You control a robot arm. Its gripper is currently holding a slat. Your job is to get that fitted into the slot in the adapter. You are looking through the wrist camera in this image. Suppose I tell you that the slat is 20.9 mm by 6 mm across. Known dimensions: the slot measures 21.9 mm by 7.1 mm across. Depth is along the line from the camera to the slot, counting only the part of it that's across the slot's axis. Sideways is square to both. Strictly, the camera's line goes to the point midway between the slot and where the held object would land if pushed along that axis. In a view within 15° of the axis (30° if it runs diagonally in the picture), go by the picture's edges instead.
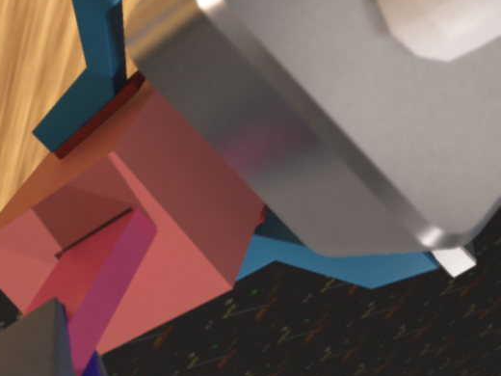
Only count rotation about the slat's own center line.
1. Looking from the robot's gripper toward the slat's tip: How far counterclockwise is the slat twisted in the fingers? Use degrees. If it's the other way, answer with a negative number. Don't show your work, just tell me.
7

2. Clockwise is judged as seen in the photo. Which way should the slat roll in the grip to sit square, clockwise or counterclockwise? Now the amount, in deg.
clockwise, 7°

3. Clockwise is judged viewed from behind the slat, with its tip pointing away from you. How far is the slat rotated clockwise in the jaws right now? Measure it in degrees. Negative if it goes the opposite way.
-7
